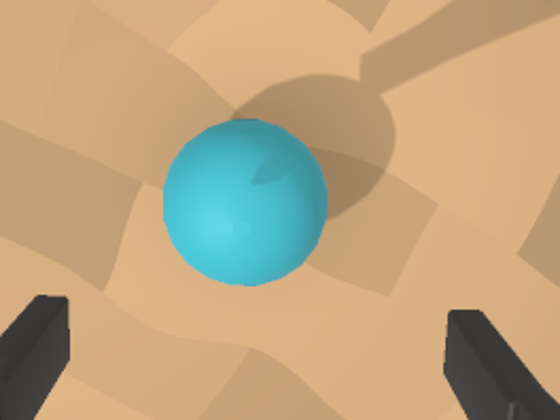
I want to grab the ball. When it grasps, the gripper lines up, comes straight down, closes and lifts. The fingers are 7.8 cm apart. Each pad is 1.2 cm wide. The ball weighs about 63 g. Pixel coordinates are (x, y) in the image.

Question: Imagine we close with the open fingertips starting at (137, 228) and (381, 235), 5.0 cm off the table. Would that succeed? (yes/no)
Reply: no
